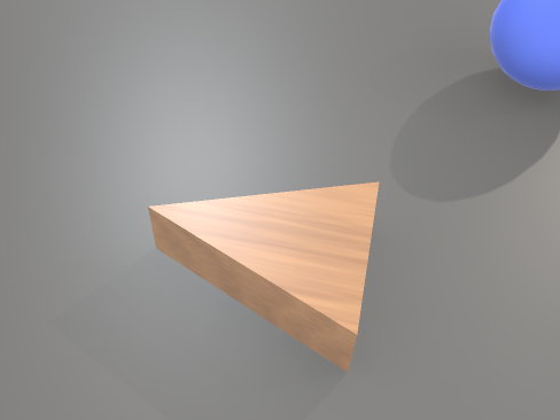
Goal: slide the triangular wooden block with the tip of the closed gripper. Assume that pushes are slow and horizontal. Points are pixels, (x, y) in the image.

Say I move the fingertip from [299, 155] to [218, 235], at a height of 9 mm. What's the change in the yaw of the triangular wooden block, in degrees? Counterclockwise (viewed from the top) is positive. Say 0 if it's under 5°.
26
